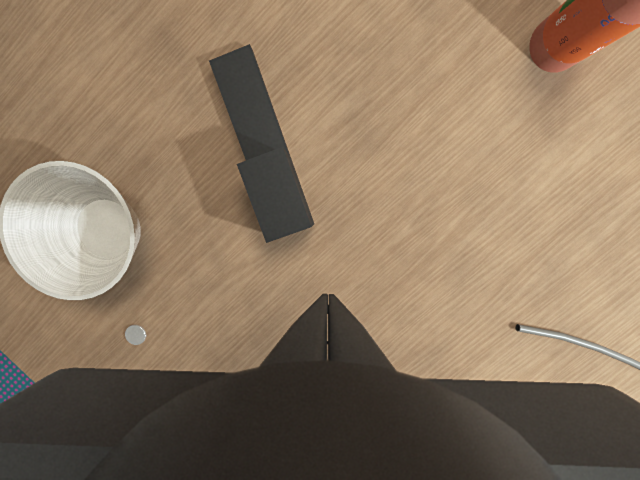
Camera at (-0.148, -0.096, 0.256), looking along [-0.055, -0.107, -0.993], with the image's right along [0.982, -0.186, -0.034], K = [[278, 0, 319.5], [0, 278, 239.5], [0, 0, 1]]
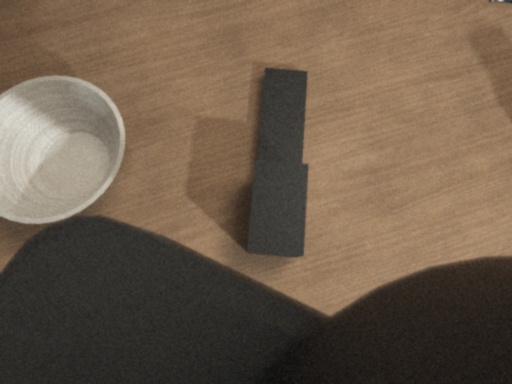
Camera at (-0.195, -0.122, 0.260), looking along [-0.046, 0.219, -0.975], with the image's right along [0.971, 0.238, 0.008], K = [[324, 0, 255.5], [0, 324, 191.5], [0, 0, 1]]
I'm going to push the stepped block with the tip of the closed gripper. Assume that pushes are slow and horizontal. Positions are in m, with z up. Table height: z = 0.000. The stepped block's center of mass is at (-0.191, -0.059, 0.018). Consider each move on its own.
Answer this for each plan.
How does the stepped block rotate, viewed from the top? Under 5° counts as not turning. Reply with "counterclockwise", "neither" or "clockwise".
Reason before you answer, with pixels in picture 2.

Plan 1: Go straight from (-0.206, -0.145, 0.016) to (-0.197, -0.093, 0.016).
Center of mass: (278, 186)
Path: (231, 293) to (259, 227)
The line of the push goes through the center of mass.
That leaves almost no lever to turn it.
Answer: neither

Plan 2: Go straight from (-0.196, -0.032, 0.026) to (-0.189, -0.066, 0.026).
Center of mass: (278, 186)
Path: (280, 148) to (278, 192)
The line of the push goes through the center of mass.
That leaves almost no lever to turn it.
Answer: neither
